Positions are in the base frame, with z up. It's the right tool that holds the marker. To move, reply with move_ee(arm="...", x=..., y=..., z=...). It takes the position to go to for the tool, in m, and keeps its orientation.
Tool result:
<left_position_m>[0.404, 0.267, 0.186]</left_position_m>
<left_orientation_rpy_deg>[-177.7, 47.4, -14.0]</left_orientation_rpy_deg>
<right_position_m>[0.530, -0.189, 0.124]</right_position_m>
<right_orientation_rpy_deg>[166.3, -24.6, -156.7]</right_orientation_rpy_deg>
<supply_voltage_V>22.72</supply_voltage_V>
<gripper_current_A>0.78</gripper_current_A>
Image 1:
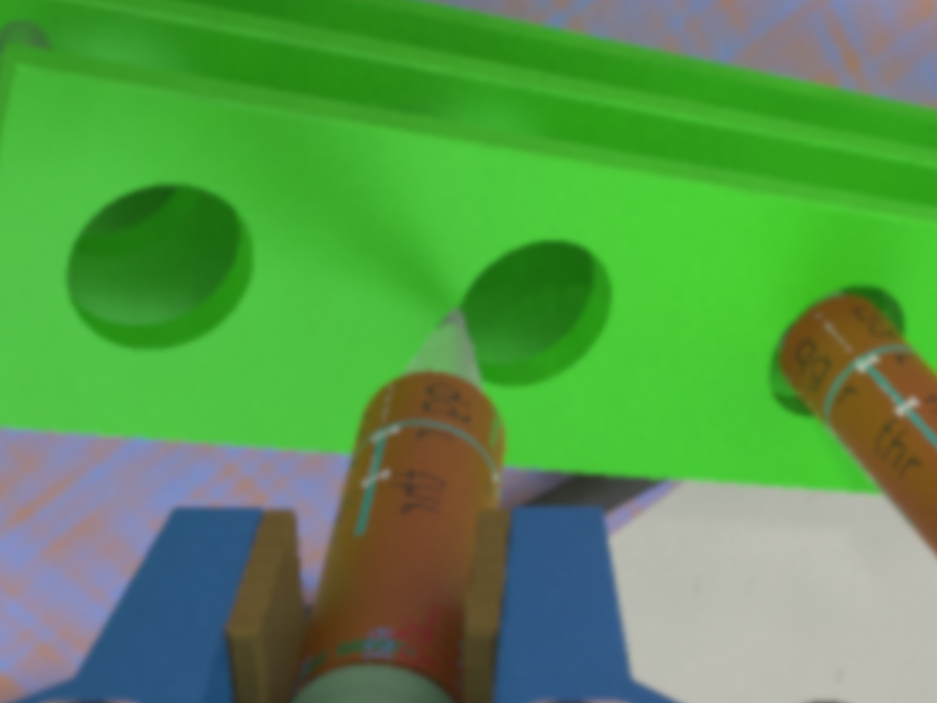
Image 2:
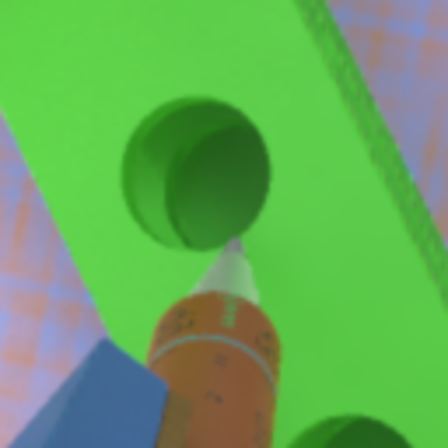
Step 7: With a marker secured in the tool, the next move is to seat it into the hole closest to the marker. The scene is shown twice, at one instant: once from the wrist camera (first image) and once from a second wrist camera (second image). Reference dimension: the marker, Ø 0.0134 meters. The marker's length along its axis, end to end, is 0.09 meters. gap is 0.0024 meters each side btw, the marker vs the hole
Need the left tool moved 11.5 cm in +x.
move_ee(arm="left", x=0.519, y=0.267, z=0.186)
